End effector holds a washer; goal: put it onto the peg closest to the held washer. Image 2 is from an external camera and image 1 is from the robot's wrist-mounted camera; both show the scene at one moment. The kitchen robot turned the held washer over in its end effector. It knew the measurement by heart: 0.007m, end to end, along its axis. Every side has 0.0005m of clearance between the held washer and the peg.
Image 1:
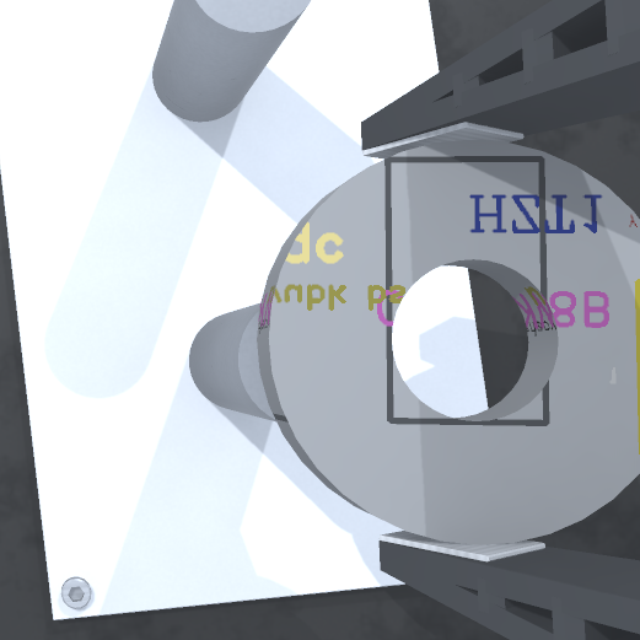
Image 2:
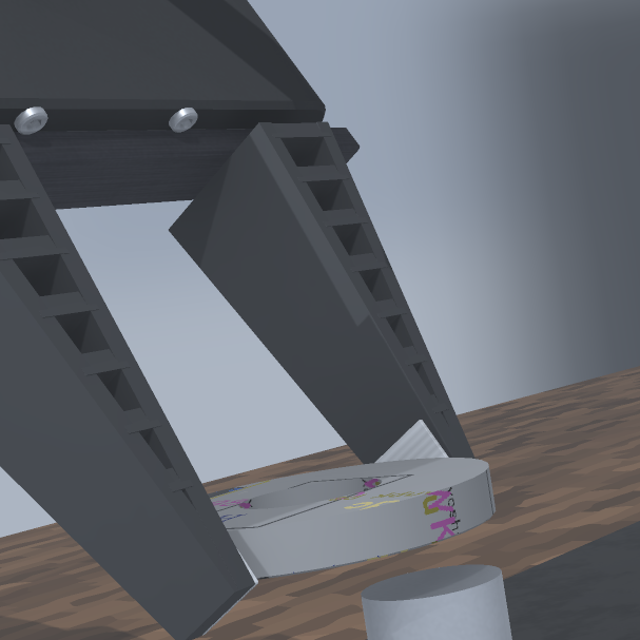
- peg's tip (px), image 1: [306, 359]
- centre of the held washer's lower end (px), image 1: [449, 341]
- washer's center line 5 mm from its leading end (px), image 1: [467, 340]
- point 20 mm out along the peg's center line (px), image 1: [353, 358]
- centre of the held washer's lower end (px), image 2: [317, 538]
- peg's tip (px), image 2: [431, 582]
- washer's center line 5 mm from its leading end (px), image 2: [312, 506]
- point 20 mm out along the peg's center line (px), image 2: [410, 446]
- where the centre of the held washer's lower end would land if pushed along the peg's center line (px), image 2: [325, 588]
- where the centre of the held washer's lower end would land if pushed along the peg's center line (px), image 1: [426, 342]
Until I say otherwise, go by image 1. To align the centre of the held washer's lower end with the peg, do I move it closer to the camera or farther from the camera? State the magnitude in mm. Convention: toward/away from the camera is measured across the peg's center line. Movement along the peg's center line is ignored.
closer, 18.0 mm
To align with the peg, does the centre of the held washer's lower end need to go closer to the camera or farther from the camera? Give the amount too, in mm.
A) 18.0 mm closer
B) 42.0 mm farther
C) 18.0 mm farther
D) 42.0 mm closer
A
